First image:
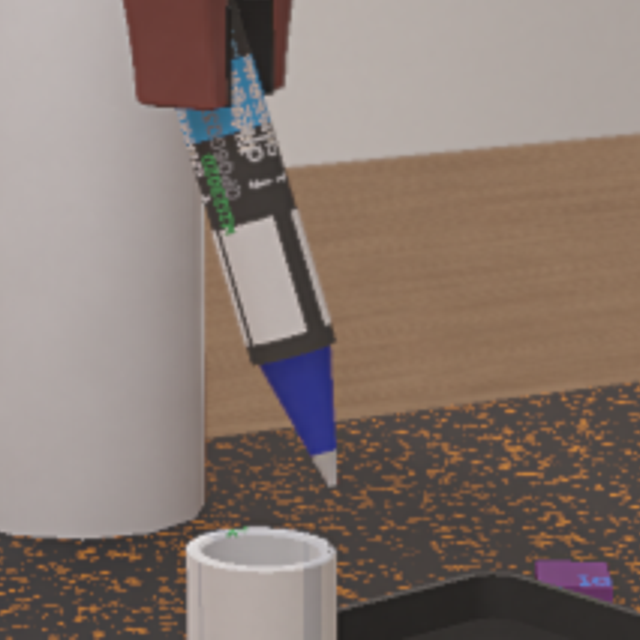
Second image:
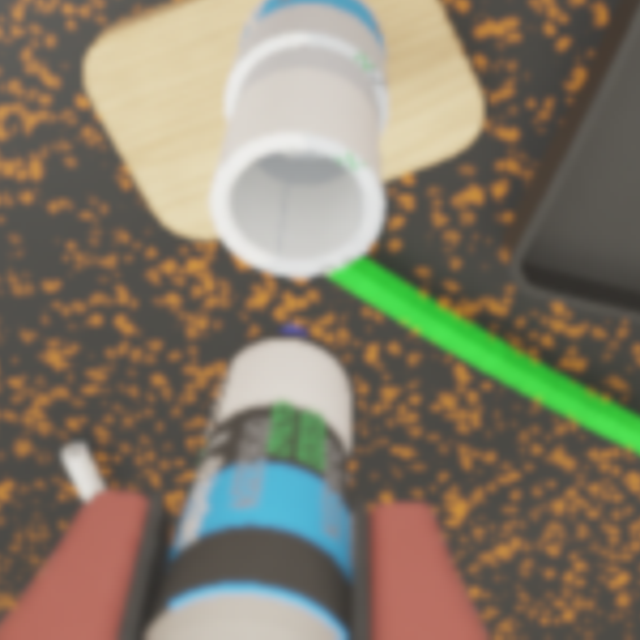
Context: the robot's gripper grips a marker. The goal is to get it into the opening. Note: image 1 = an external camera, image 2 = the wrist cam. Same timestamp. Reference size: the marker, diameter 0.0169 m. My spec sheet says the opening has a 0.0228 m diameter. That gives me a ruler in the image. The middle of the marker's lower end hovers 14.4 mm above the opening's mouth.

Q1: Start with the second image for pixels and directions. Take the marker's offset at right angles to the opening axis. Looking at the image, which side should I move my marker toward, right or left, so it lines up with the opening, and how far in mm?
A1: Left, 1.4 mm

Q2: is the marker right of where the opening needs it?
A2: yes

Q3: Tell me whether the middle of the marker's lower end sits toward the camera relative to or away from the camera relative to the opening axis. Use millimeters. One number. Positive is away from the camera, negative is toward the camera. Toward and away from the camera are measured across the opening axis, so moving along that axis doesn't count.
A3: 15.2

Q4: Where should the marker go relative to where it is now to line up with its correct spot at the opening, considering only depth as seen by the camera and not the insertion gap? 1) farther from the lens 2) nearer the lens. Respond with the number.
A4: 2

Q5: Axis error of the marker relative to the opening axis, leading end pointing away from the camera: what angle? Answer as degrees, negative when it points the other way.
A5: 18.0

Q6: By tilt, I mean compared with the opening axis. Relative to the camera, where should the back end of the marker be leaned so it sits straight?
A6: Away from the camera
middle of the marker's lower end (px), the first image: (333, 485)
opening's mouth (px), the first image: (261, 548)
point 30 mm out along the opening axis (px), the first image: (259, 395)
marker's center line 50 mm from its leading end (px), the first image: (257, 231)
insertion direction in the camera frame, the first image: [0.02, 1.00, 0.07]
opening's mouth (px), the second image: (296, 208)
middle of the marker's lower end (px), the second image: (294, 328)
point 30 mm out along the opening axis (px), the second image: (286, 310)
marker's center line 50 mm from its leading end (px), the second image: (277, 456)
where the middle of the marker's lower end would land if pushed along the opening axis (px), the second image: (298, 280)
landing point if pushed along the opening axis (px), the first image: (333, 559)

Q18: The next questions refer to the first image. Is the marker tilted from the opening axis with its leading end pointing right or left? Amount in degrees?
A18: right, 15.9°

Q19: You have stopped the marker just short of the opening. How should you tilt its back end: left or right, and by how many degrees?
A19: Right, 15.9°
